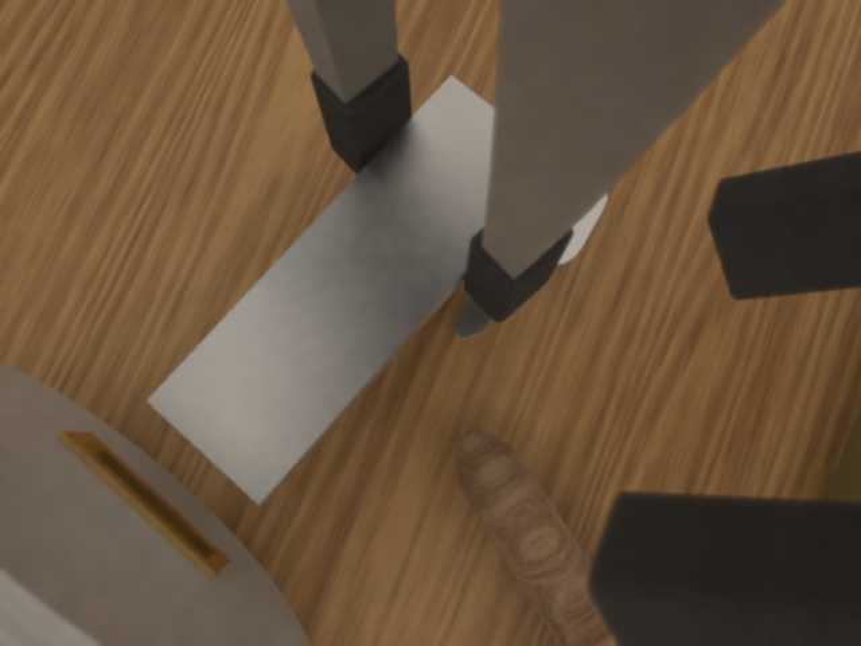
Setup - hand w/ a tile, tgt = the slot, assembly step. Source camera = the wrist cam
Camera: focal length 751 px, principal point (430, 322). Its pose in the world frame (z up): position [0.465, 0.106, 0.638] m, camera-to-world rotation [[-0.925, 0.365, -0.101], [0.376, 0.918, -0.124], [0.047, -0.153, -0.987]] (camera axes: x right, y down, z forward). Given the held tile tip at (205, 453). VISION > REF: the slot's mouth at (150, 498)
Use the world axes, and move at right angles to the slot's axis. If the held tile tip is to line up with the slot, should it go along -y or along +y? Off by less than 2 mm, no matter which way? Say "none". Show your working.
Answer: Move right ≈ -1.6 mm, along [-0.44, 0.88, -0.18]
Move to the far side ≈ -5.1 mm, along [0.08, -0.16, -0.98]
y: -1.6 × 0.88 + -5.1 × -0.16 = -0.6 mm
So: none
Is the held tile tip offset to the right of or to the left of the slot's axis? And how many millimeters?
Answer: right, 1.6 mm
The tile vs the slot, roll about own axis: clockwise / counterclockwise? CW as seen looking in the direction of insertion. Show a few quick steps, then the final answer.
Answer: Across its leading end, its midline runs from (151, 403) to (261, 505)
Matched to the slot, that would run from (149, 403) to (263, 505)
So it's rolled about 5° clockwise
So: clockwise
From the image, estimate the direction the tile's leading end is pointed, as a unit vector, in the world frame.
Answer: [0.89, 0.45, 0.00]
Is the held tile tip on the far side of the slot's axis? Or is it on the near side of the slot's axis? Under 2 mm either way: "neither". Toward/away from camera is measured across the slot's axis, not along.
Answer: far side
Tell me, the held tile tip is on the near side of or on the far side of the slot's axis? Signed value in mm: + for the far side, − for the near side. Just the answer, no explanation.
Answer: 5.1
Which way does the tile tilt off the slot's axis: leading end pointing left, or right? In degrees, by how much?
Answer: 0°
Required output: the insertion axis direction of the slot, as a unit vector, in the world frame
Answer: [0.89, 0.45, 0.00]
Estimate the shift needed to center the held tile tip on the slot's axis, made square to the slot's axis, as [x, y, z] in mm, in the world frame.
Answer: [0.3, -0.6, 5.3]
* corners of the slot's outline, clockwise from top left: (82, 443), (97, 442), (216, 552), (207, 558)
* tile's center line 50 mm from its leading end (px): (411, 227)
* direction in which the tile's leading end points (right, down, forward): [-0.65, 0.74, -0.15]
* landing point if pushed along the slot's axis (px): (164, 499)
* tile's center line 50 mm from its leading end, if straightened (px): (412, 228)
